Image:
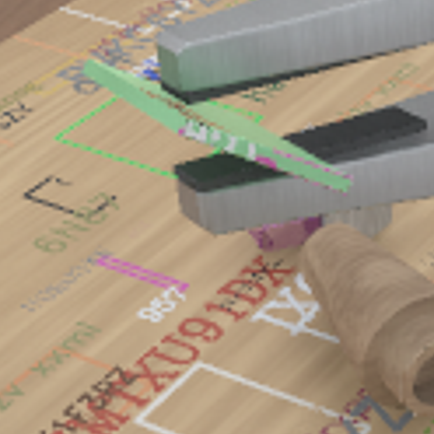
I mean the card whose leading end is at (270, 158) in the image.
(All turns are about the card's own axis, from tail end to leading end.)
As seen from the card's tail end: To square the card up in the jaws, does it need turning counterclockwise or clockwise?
Clockwise

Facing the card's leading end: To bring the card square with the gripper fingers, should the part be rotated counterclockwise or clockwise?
Counterclockwise
